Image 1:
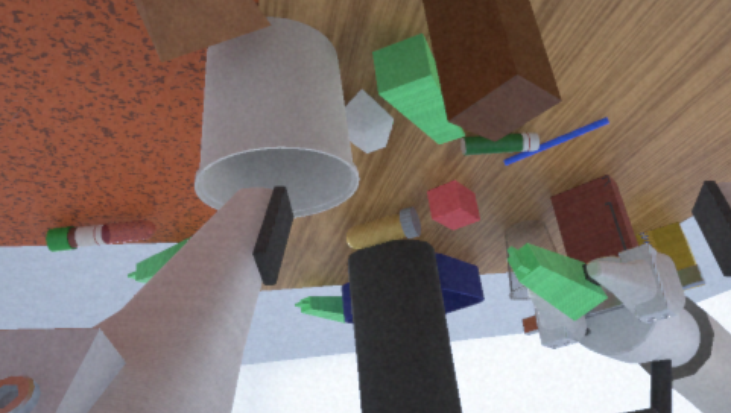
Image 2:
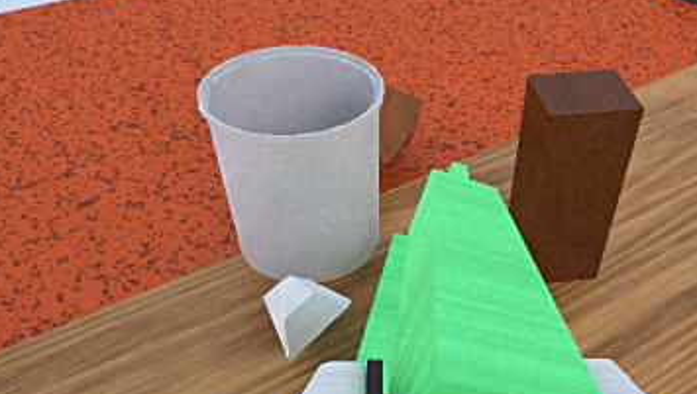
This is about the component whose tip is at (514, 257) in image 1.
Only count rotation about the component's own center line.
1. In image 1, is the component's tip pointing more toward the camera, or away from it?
toward
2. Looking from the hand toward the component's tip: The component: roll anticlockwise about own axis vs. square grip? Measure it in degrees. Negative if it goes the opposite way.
-18
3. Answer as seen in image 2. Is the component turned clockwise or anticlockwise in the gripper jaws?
clockwise
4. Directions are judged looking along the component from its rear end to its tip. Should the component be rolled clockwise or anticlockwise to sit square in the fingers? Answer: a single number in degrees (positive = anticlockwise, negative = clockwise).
18
